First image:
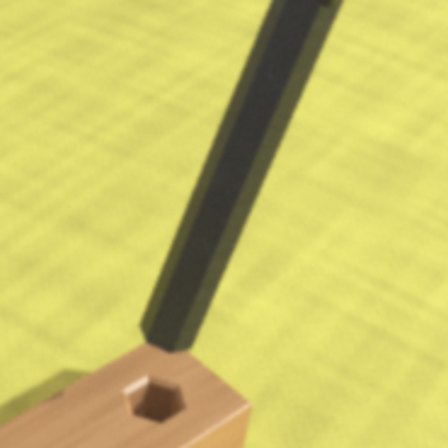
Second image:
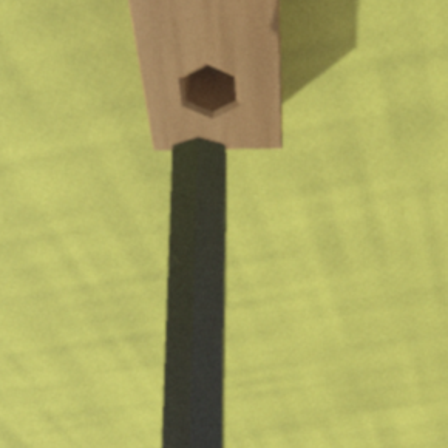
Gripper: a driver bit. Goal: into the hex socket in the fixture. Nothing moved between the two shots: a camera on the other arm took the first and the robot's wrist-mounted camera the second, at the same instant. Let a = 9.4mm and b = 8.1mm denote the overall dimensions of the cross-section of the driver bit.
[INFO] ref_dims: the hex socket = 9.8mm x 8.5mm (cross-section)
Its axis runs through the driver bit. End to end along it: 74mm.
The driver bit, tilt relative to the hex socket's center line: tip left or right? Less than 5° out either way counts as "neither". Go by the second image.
neither

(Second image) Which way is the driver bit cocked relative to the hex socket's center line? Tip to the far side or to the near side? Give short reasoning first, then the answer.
If it were straight, the driver bit would be seen about 41° from end-on
It's seen about 62° from end-on
Its rear end leans 62 - 41 = 21° to the far side, so its tip points to the near side
Answer: near side

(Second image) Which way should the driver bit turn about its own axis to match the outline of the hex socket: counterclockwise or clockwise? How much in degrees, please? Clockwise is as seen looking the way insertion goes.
counterclockwise, 1°
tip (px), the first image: [163, 340]
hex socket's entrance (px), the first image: [154, 399]
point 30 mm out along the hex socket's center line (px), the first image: [168, 263]
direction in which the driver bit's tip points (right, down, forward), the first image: [-0.34, 0.76, 0.55]
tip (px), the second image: [200, 149]
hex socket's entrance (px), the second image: [210, 91]
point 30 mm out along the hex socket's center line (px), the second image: [199, 220]
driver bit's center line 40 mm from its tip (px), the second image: [194, 407]
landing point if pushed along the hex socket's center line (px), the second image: [205, 91]
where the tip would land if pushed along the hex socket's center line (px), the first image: [157, 402]

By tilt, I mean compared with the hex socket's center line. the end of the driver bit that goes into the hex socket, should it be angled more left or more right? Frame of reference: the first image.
right
